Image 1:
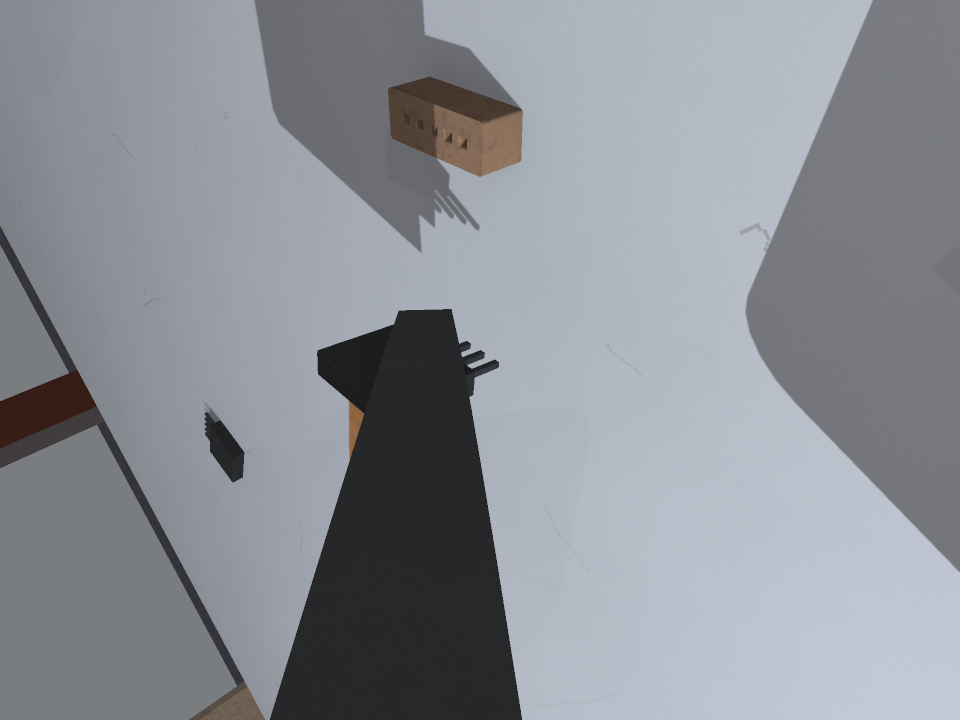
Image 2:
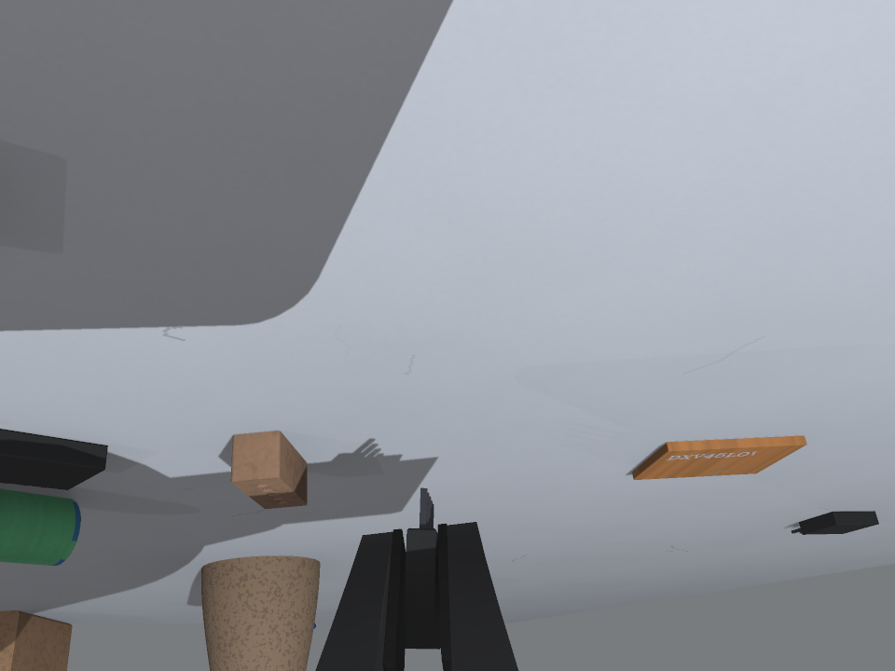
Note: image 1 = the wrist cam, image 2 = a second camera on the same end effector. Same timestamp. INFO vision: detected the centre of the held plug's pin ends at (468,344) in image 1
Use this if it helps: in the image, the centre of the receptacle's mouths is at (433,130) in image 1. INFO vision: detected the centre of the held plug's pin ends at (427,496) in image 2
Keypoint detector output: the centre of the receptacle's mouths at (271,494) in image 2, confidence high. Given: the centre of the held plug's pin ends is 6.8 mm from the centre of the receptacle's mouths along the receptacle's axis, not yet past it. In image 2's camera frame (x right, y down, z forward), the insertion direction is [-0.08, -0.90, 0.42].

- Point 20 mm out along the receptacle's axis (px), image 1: (329,164)
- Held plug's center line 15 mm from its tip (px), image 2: (424,591)
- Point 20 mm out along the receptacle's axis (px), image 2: (269,605)
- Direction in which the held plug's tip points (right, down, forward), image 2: [0.02, -0.92, 0.38]
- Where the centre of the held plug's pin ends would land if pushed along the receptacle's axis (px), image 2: (425,457)
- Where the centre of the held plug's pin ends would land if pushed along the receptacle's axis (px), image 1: (498,329)

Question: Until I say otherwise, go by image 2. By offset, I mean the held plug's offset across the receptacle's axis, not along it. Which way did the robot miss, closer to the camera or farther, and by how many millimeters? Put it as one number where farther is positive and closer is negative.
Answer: -20.6 mm

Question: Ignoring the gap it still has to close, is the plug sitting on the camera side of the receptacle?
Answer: Yes

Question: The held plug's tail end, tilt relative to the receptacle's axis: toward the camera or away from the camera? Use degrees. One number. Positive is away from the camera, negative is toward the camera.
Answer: 3

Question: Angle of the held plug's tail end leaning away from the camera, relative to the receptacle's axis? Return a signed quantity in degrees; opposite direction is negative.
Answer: 3

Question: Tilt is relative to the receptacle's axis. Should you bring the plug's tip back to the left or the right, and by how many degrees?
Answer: The left, 5°

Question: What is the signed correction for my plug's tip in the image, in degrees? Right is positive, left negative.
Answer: -5°
